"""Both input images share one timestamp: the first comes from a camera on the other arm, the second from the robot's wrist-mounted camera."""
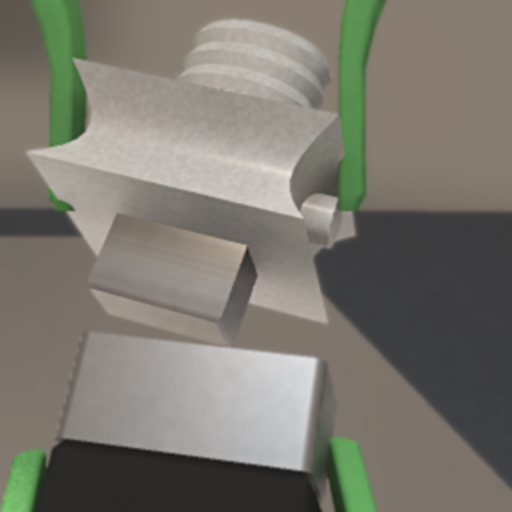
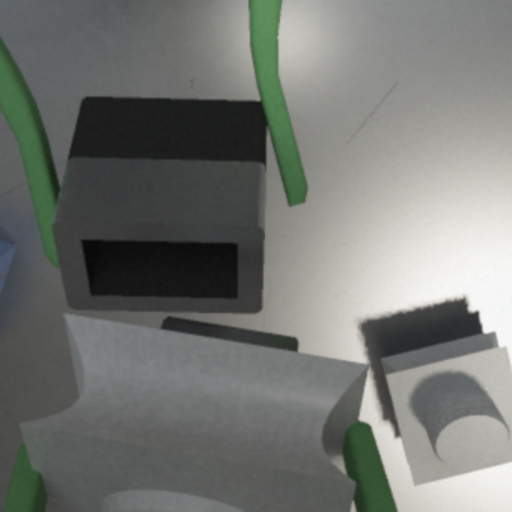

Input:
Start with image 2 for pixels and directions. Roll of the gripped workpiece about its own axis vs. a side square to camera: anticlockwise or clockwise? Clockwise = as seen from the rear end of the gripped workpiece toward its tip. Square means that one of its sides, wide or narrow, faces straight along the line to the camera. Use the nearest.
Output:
Anticlockwise

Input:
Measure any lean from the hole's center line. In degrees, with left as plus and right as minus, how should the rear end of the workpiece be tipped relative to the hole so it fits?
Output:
-9°

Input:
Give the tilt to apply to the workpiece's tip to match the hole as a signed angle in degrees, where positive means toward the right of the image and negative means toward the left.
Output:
-9°

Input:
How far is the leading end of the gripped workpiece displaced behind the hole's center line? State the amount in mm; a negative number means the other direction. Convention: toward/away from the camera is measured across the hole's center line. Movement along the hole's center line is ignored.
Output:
5.3

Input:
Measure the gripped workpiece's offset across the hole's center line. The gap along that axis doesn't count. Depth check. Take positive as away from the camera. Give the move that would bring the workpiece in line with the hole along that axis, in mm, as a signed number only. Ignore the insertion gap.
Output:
-5.3

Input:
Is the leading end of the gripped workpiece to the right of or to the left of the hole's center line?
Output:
Right

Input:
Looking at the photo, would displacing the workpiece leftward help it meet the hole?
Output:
Yes

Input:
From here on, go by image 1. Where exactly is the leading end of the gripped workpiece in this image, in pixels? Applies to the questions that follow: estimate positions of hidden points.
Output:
(159, 318)

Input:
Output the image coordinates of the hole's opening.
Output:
(214, 371)

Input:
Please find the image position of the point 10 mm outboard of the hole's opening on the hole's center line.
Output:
(230, 286)

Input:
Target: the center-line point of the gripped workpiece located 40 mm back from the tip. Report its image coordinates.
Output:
(263, 52)

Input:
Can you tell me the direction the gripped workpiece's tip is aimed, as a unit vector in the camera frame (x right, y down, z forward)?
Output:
[-0.31, 0.84, -0.46]

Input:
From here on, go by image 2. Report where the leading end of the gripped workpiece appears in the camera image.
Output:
(231, 346)

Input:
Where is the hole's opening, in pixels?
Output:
(161, 270)

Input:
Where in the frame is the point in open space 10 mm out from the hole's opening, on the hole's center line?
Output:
(154, 335)

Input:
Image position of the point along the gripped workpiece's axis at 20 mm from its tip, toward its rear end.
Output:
(196, 495)

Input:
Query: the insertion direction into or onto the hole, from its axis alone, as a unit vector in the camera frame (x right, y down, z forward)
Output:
[0.00, -0.69, 0.73]

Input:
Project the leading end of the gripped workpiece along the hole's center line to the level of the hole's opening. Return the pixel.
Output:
(234, 299)

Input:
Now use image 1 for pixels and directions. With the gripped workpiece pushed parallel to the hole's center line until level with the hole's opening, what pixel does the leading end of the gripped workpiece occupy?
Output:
(146, 377)
